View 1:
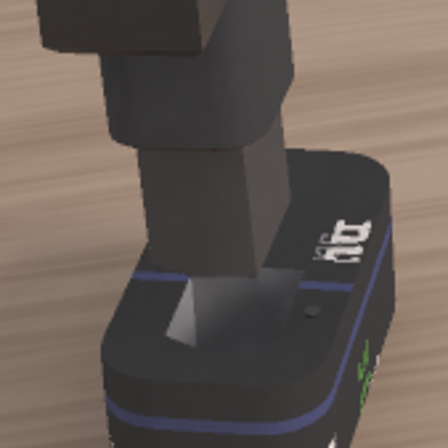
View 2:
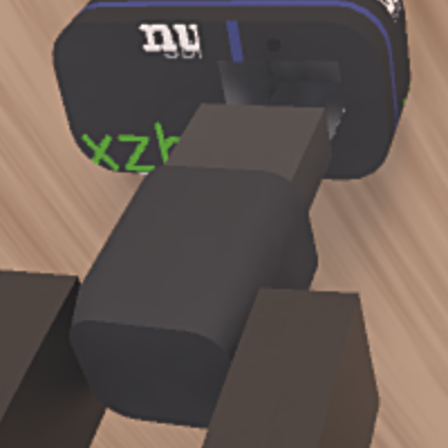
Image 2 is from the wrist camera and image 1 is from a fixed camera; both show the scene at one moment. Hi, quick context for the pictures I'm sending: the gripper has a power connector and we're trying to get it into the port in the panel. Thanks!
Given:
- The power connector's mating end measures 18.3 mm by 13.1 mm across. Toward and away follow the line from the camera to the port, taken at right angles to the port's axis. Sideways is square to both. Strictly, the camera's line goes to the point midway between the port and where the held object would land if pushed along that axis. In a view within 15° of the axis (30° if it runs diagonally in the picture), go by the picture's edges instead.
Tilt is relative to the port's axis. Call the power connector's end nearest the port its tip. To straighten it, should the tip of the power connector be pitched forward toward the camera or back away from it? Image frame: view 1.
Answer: The tip should be pitched back away from the camera.

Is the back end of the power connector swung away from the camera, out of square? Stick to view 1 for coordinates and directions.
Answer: Yes

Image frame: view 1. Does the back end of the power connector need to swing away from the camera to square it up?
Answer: No

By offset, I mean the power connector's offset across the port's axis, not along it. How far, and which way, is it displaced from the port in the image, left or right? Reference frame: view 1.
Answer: 1 mm left

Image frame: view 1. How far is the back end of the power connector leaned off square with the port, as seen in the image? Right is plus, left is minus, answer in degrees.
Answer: -2°
